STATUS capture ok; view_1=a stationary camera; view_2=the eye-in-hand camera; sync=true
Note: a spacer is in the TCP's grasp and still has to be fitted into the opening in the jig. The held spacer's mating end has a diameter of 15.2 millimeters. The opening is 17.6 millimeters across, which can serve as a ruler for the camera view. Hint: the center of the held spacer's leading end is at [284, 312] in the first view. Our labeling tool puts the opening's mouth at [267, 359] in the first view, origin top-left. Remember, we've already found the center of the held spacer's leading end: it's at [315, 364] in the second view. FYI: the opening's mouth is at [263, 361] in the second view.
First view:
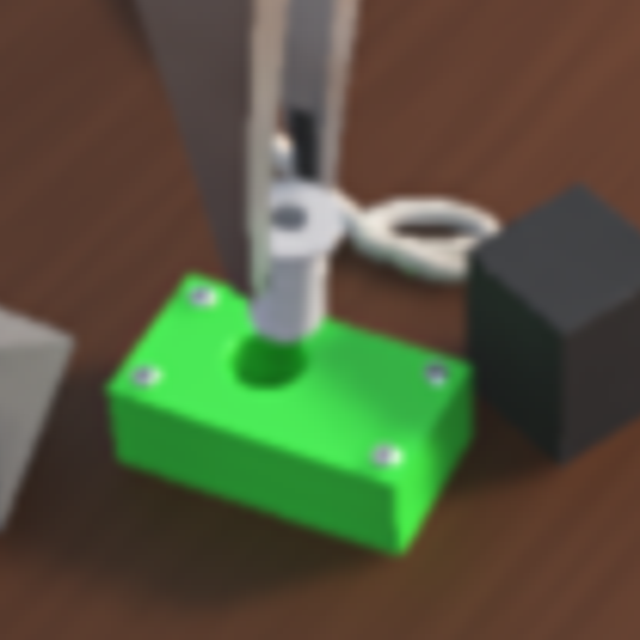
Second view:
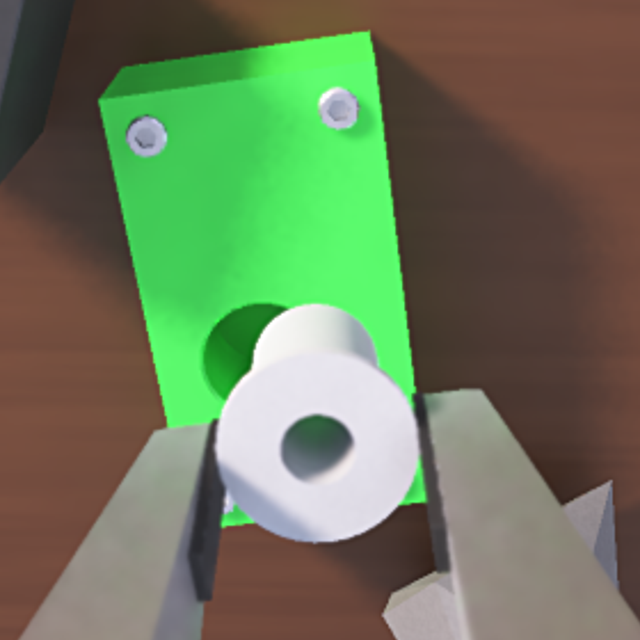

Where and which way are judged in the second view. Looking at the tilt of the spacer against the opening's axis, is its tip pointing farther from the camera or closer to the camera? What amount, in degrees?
6.2 degrees farther
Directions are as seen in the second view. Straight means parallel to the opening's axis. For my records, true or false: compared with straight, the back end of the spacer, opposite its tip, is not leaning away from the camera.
True
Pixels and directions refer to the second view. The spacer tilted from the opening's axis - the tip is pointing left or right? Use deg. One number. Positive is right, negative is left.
-0.2
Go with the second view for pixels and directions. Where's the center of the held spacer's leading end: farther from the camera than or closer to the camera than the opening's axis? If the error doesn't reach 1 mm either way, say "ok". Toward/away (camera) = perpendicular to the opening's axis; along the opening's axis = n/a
Closer
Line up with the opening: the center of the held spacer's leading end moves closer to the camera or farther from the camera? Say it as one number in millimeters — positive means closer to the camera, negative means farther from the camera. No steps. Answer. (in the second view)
-12
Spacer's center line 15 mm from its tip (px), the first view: [287, 264]
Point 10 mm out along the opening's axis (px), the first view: [264, 327]
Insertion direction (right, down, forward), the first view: [-0.04, 0.66, 0.75]
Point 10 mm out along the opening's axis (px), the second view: [260, 390]
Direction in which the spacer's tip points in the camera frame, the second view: [-0.01, -0.33, 0.94]
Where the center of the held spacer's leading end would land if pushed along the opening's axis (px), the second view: [316, 286]
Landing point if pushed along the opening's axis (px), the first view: [291, 402]
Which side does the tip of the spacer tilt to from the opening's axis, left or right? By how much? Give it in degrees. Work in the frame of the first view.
4.5 degrees left
